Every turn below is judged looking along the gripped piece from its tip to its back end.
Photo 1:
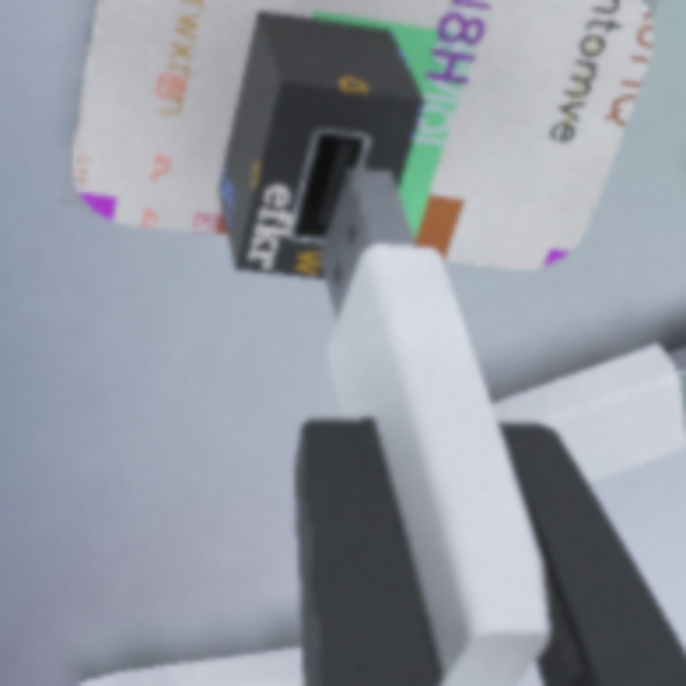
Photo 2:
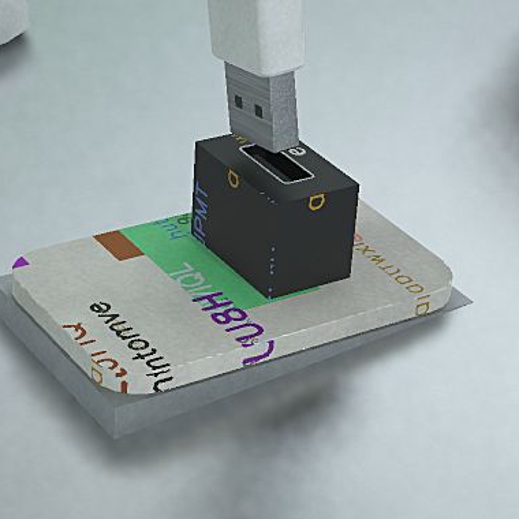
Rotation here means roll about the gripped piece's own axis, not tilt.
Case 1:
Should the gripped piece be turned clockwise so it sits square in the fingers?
yes
